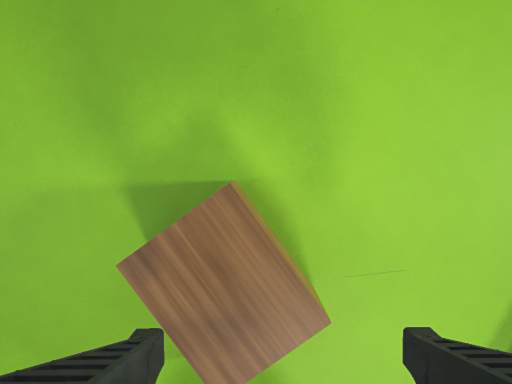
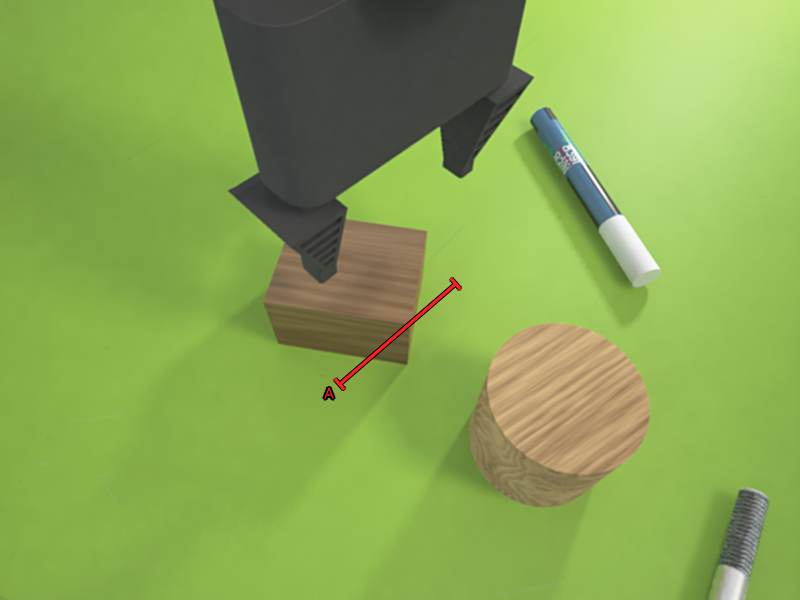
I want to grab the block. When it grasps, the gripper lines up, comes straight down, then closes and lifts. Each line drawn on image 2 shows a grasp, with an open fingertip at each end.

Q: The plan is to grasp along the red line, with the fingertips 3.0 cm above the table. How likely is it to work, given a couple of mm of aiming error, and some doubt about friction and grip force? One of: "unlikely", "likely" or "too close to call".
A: unlikely
